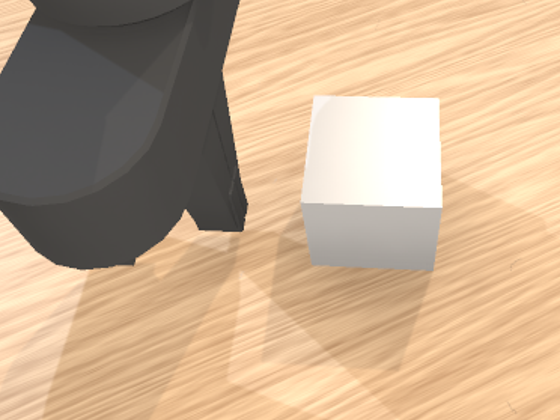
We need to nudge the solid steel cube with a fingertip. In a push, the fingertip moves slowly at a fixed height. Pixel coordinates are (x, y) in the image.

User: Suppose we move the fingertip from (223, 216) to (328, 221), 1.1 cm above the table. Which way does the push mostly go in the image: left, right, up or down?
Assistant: right

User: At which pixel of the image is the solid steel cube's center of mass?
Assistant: (373, 183)

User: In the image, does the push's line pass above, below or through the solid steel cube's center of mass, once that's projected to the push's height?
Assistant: Below it

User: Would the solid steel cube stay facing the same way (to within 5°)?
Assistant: No.
